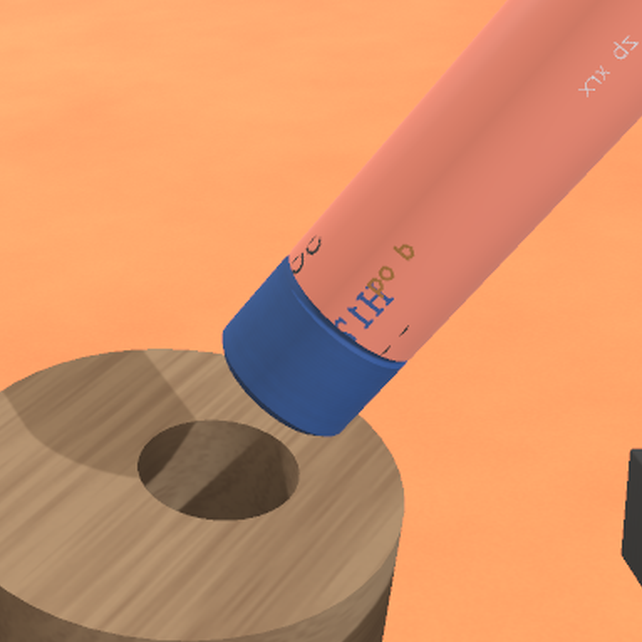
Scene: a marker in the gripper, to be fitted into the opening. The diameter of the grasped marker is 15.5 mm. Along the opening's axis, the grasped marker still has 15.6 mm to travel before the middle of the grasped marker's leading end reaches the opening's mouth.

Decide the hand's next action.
Tilt the marker's rear end 32.7° left and 4.3° closer to the camera, pivoting on its leading end. Shift the marker 5.4 mm left and 5.8 mm farther from the camera. Then guide it straight in.
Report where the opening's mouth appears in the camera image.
(218, 467)
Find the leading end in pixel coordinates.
(278, 384)
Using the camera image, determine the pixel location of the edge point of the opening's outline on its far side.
(224, 420)
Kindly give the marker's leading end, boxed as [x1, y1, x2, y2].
[224, 335, 330, 435]
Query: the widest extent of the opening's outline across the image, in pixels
162
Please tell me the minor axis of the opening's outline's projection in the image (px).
99
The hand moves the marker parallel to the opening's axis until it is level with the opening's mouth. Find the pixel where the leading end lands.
(265, 506)
